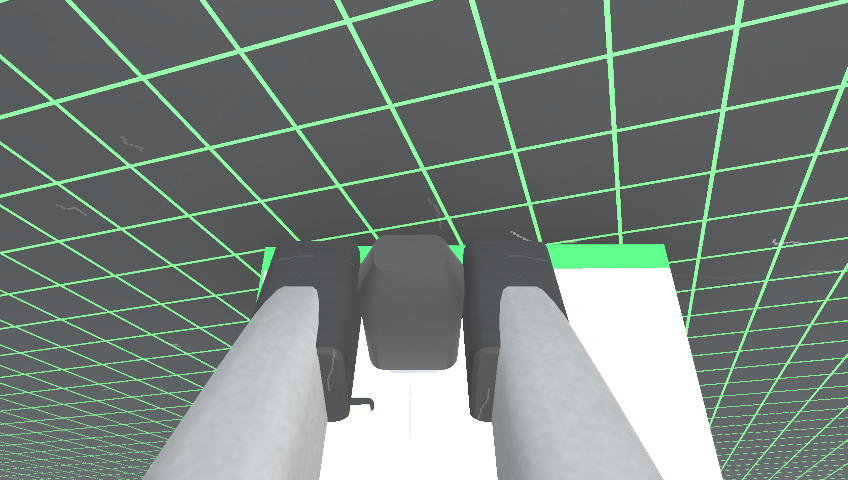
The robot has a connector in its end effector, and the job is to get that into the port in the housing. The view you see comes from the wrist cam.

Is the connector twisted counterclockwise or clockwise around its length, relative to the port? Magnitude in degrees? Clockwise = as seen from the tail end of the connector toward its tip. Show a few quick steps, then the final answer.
Across its tip, its midline runs from (388, 366) to (440, 366)
Matched to the port, that would run from (388, 366) to (440, 366)
So it's rolled about 0°
Answer: 0°
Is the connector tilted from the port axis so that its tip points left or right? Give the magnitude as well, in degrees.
left, 2°
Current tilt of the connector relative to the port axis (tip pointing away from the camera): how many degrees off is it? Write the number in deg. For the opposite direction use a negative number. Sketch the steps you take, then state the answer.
If it were straight, the connector would be seen about 19° from end-on
It's seen about 23° from end-on
Its tail end leans 23 - 19 = 4° away from the camera, so its tip points towards the camera
Answer: -4
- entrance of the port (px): (349, 405)
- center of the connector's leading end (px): (414, 366)
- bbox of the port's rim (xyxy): [324, 397, 374, 413]
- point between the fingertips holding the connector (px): (412, 274)
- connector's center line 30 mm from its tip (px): (410, 261)
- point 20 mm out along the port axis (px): (331, 365)
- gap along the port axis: 9.4 mm
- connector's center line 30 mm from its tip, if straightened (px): (406, 277)
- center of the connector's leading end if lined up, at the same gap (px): (341, 388)
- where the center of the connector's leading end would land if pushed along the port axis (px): (416, 385)
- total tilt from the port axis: 4°
